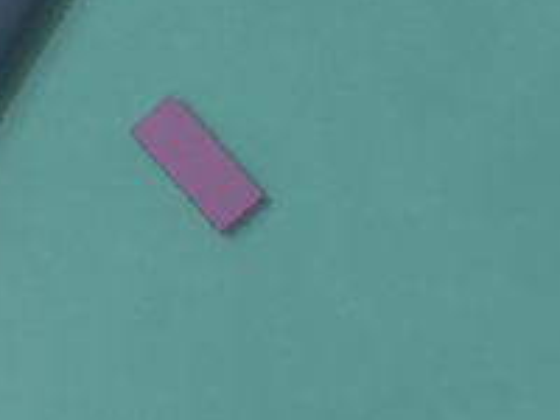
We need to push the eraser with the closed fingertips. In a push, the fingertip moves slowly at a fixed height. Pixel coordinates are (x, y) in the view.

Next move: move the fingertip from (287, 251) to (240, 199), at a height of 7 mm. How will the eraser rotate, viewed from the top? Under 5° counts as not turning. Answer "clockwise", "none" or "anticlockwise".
none
